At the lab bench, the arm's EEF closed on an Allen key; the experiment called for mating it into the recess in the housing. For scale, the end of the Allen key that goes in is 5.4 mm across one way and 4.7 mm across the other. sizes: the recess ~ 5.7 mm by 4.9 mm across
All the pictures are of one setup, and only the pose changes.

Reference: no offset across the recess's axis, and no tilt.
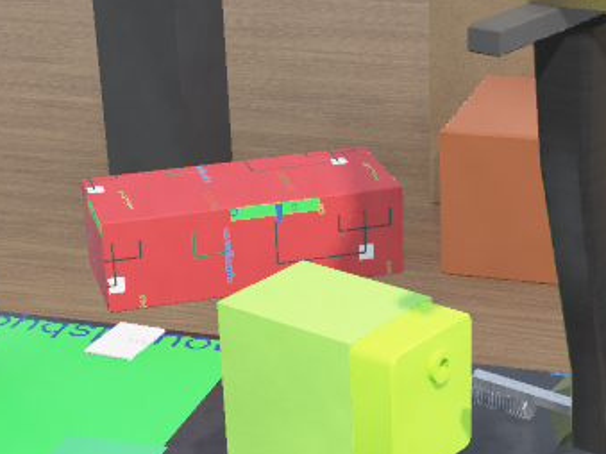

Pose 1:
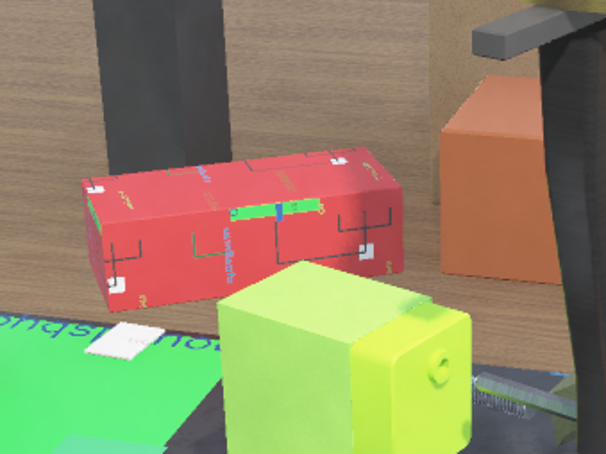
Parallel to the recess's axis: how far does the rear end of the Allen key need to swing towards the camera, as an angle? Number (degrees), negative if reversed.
0.4
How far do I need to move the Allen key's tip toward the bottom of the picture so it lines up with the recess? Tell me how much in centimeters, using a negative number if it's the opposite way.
-0.05
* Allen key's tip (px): (480, 380)
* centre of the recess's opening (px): (443, 366)
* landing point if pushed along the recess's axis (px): (438, 367)
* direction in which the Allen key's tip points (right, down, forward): [-0.81, -0.27, 0.52]

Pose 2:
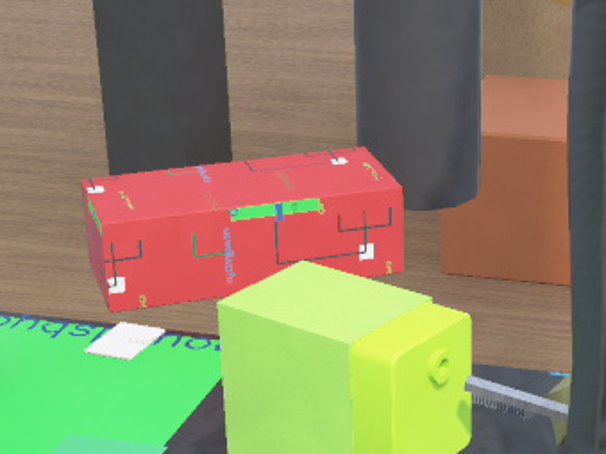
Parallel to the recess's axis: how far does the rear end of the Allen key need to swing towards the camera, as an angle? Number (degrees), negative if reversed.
13.9
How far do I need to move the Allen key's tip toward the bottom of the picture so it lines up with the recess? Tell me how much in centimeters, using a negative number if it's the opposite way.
-0.24
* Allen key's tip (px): (467, 383)
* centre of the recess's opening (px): (443, 366)
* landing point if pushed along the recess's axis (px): (449, 377)
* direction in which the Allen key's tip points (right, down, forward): [-0.91, -0.28, 0.31]

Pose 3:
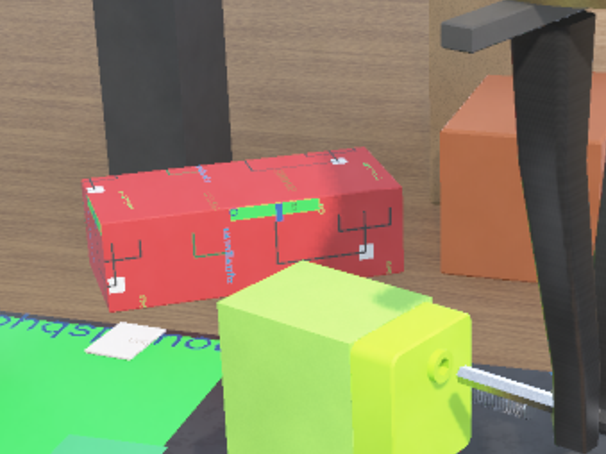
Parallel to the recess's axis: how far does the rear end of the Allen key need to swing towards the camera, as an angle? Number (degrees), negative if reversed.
-1.0
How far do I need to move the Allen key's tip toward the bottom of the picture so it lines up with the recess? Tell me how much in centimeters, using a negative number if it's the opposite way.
-0.04
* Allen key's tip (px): (460, 373)
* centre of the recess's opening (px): (443, 366)
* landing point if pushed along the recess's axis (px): (441, 367)
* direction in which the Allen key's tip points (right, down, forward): [-0.80, -0.26, 0.54]

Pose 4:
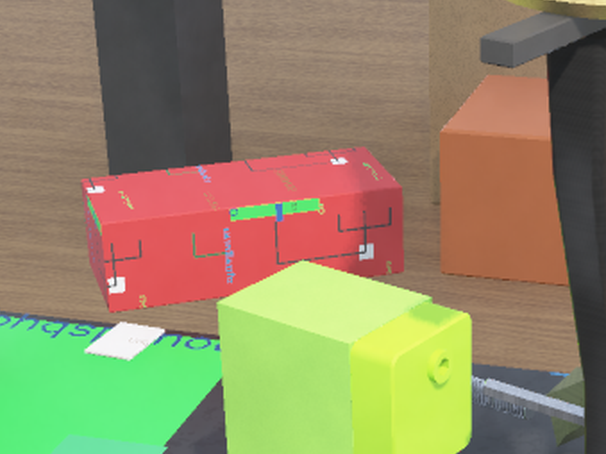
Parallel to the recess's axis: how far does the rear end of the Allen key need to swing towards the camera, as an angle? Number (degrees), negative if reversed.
0.0
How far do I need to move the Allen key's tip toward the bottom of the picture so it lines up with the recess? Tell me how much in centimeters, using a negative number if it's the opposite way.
-0.16
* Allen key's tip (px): (487, 386)
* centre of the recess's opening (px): (443, 366)
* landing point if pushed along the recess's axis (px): (440, 371)
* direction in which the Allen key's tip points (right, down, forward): [-0.81, -0.25, 0.53]

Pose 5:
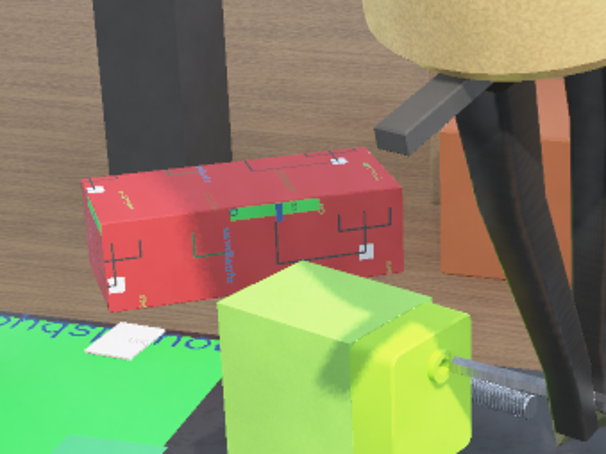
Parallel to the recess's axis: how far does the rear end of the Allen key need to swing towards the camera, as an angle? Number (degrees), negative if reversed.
2.7
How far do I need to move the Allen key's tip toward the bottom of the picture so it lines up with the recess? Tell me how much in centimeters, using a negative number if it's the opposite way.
0.16
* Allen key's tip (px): (454, 364)
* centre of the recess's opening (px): (443, 366)
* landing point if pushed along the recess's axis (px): (449, 363)
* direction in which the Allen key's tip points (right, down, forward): [-0.84, -0.22, 0.49]

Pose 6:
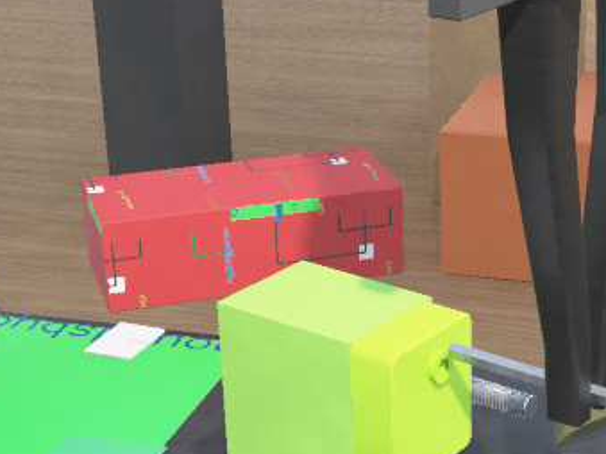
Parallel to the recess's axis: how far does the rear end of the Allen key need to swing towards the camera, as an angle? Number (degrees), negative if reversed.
0.0
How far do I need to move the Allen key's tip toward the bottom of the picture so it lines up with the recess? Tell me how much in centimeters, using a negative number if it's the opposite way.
0.52
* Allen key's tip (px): (451, 350)
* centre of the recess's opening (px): (443, 366)
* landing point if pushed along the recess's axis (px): (443, 347)
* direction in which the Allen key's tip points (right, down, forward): [-0.81, -0.25, 0.53]

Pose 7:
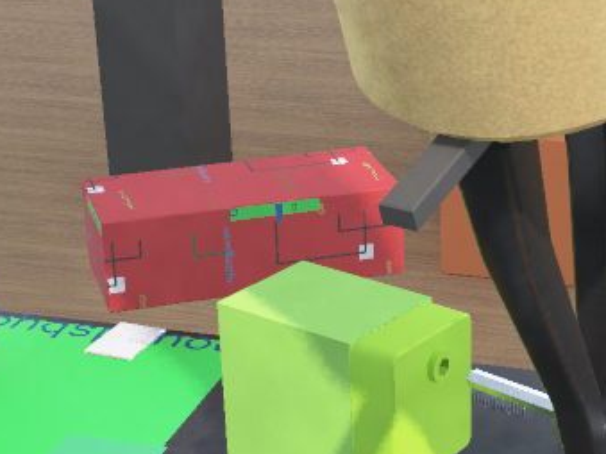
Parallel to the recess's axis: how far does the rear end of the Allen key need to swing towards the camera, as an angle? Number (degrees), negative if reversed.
-4.7
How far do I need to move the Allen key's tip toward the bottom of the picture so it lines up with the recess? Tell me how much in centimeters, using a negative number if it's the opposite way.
-0.05
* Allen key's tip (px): (472, 377)
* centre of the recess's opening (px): (443, 366)
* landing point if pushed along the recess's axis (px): (440, 367)
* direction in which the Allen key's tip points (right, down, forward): [-0.76, -0.28, 0.59]
